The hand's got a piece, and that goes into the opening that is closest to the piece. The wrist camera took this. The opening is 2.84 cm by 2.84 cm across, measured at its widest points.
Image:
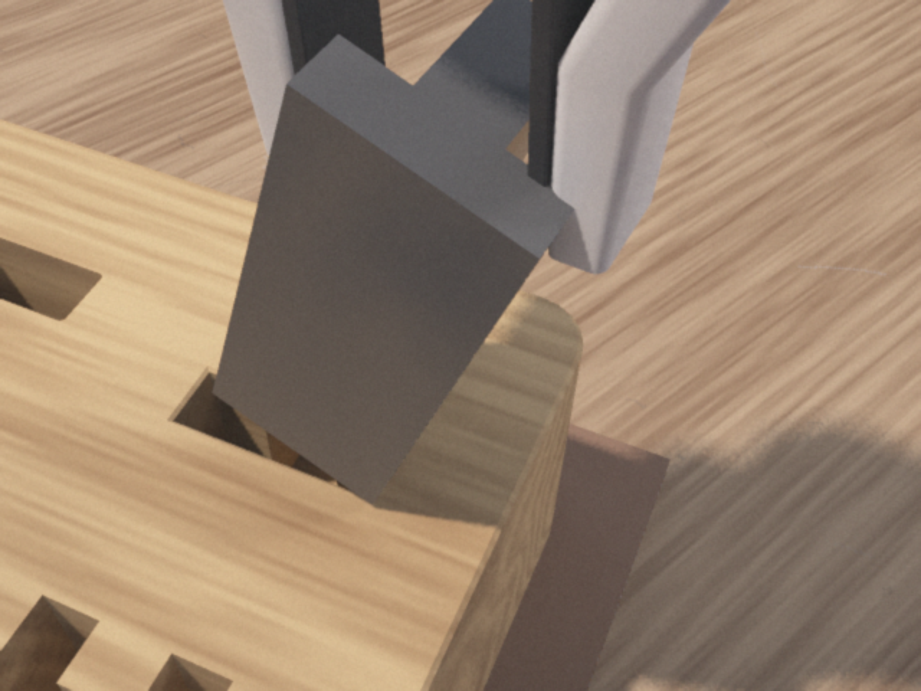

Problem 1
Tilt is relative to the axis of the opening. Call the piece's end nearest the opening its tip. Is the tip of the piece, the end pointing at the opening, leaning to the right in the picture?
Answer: No

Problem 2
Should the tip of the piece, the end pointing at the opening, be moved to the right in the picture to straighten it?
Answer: Yes

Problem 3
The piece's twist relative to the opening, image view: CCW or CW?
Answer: CW

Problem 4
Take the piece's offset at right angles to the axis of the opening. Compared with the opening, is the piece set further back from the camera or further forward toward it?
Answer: Further forward

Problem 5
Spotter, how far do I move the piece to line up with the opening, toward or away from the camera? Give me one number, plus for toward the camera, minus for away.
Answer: -5.4 mm

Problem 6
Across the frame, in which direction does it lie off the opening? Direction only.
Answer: right

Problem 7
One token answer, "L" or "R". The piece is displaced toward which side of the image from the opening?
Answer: R

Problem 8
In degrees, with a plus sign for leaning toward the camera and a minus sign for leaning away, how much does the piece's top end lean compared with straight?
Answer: +13°

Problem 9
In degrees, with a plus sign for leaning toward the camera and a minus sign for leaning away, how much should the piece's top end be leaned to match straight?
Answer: -13°

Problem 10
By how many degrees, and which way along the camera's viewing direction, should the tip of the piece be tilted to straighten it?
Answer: 13° toward the camera
